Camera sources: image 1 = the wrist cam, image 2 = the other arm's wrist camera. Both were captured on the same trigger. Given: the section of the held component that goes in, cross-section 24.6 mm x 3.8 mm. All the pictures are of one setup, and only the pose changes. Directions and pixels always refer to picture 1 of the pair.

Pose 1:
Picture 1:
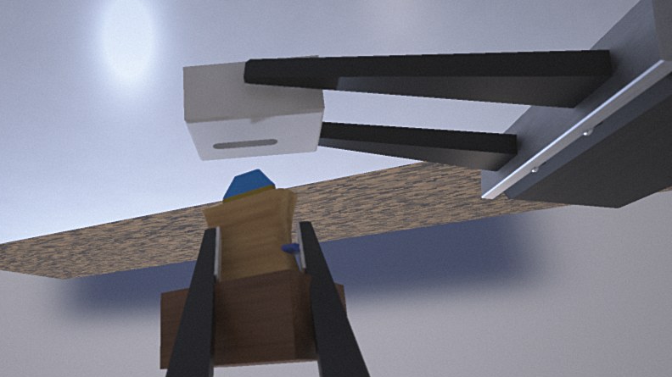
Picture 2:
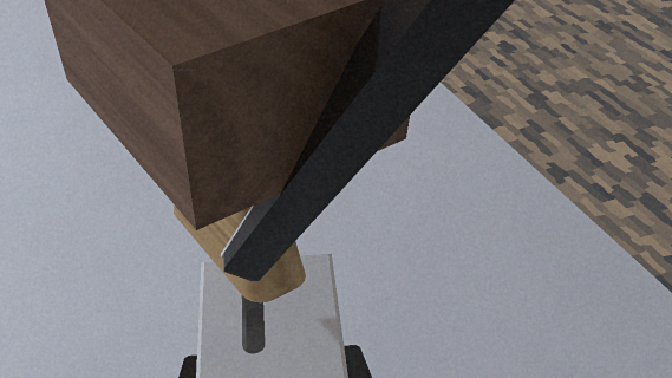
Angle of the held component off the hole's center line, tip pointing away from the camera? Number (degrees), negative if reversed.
+2
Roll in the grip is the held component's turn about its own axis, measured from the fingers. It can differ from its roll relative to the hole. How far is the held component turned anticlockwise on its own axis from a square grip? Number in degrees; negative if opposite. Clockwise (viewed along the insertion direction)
+31
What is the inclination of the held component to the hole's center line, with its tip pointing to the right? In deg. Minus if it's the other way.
0
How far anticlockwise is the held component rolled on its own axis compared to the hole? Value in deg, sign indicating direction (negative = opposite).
+31
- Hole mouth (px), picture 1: [245, 144]

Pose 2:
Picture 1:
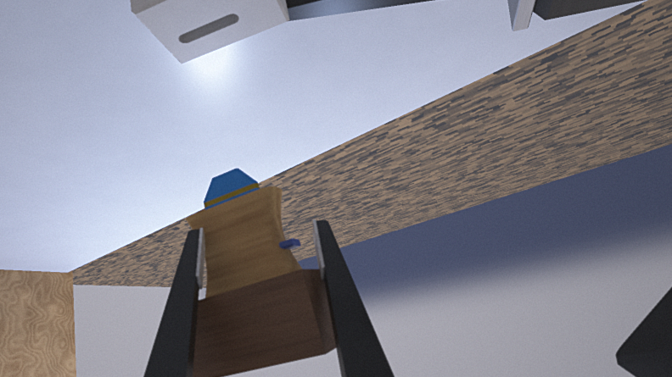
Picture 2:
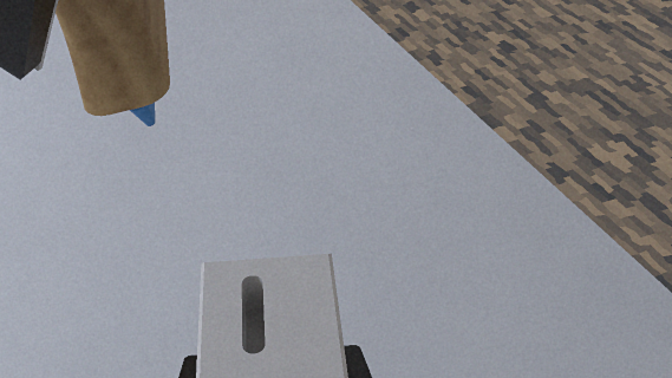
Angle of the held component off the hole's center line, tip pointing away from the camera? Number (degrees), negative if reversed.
-5
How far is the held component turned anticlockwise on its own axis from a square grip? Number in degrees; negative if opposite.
+23
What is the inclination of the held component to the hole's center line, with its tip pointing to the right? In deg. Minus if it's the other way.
-6
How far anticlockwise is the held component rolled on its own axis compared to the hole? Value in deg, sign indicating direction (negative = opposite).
+5
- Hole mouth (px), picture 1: [208, 29]

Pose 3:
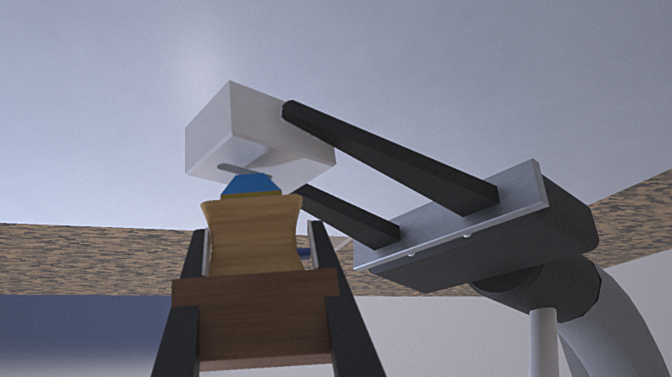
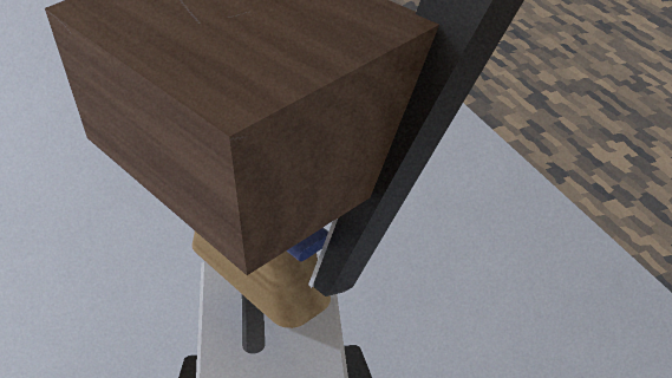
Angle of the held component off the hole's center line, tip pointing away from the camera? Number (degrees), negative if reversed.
0
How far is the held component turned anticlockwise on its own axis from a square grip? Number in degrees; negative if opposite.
0
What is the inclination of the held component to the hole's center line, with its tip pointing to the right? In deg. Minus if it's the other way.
0
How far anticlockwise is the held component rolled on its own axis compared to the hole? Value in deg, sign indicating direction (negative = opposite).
+38
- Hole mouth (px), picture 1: [245, 172]

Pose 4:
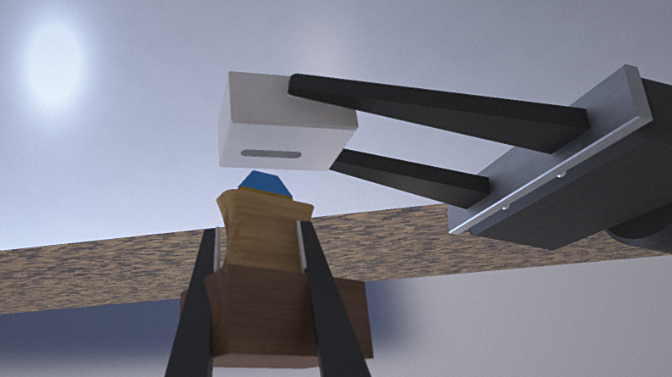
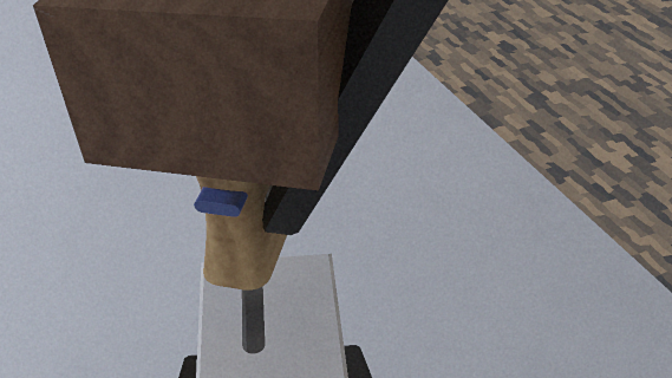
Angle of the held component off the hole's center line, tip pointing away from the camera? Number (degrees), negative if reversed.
+1
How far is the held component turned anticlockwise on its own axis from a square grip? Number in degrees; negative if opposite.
-32
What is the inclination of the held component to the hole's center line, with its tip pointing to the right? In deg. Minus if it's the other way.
+2
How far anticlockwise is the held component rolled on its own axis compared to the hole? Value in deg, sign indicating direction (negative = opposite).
-18
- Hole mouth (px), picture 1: [271, 154]

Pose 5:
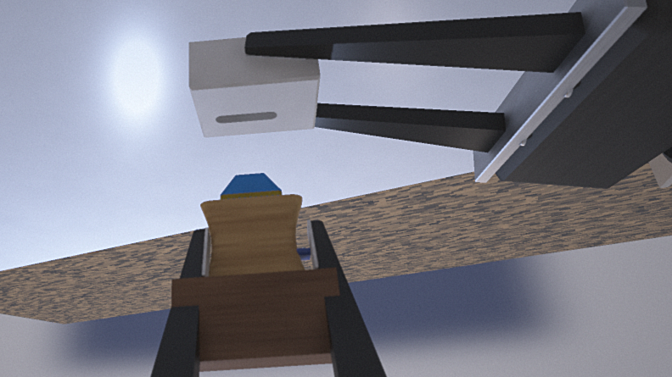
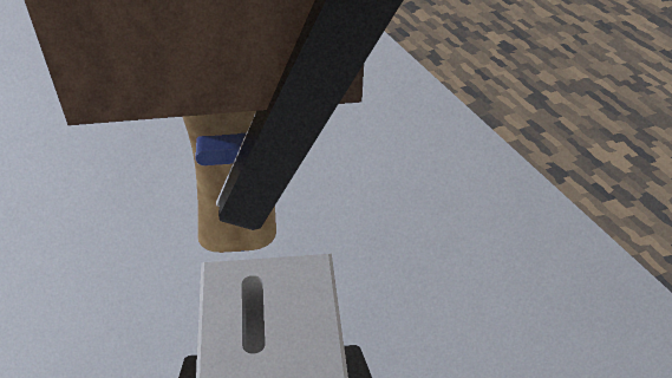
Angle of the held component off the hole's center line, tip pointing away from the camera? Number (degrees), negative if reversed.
0
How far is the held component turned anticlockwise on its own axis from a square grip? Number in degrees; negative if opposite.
0
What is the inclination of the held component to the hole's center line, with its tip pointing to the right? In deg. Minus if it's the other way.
0
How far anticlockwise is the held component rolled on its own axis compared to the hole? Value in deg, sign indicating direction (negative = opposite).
0
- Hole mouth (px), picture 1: [246, 117]

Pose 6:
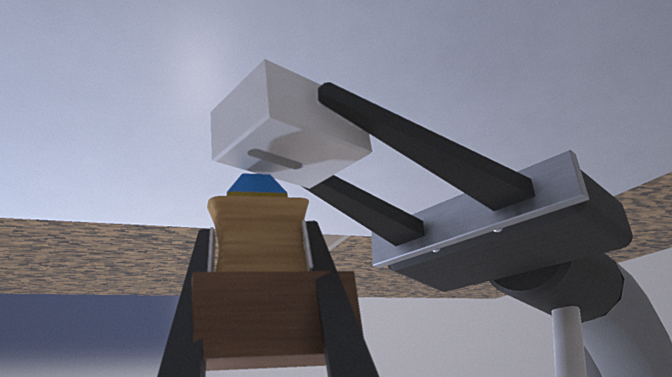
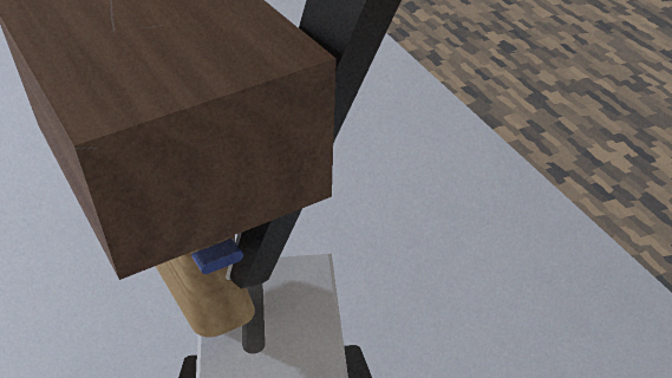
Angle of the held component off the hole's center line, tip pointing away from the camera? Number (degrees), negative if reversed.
+1
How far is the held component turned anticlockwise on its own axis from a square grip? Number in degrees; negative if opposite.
-13
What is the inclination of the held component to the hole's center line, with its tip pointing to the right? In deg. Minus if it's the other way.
0
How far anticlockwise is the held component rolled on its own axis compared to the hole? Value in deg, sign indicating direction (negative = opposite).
+26
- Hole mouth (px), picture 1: [276, 159]
